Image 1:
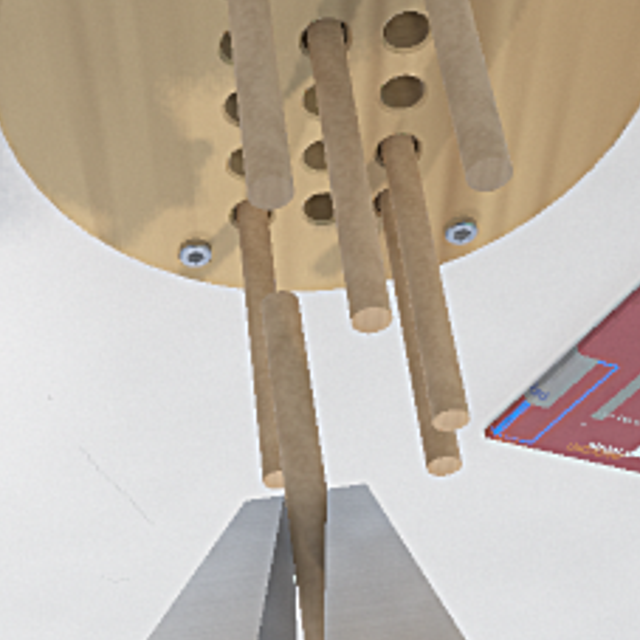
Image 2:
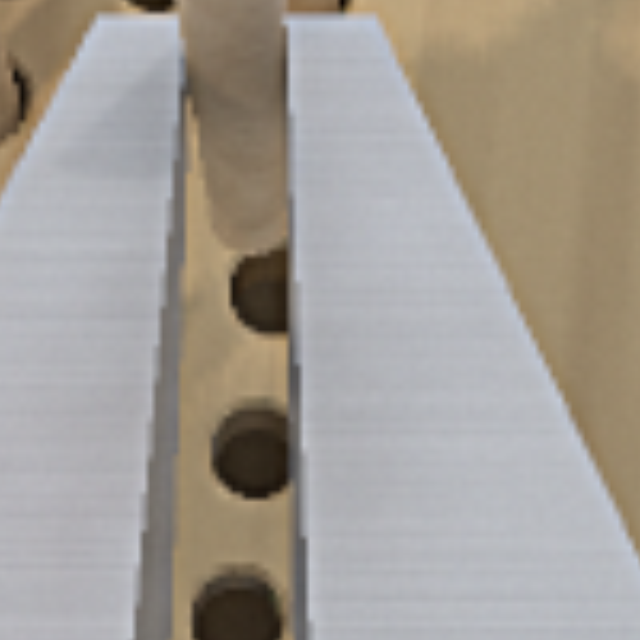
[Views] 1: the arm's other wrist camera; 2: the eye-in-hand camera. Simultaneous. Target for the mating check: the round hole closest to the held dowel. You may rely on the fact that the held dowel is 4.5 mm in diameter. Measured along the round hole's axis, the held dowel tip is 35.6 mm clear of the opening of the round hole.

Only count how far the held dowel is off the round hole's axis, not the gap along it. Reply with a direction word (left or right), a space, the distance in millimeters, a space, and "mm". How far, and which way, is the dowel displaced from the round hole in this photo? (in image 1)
right 1 mm
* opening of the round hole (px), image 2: (273, 289)
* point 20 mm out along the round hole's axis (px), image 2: (275, 227)
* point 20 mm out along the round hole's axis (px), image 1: (259, 219)
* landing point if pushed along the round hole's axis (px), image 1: (255, 92)
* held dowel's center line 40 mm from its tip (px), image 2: (231, 17)
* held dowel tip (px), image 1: (279, 303)
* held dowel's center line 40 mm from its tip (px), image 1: (323, 615)
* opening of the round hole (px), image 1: (247, 108)
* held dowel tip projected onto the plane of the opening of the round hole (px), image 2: (251, 326)
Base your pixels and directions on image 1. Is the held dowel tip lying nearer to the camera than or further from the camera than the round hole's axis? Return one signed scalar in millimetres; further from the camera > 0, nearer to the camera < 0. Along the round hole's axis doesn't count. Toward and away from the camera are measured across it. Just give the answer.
-2
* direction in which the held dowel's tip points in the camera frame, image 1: [-0.09, -0.82, 0.57]
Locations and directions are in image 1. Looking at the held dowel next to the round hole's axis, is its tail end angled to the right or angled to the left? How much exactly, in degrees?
right, 1°
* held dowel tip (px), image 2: (250, 213)
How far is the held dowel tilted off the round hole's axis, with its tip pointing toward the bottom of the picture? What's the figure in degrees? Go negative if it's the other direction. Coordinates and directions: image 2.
0
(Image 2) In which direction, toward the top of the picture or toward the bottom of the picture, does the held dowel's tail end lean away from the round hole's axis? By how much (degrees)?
0°
